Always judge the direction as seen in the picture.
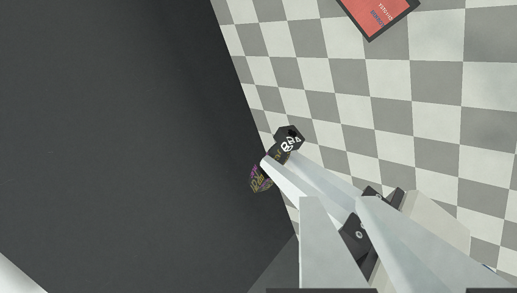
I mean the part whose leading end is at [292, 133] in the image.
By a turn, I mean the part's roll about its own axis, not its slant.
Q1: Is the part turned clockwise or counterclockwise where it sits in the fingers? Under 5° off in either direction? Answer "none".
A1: Clockwise
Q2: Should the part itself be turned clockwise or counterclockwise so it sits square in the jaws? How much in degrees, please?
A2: 20° counterclockwise
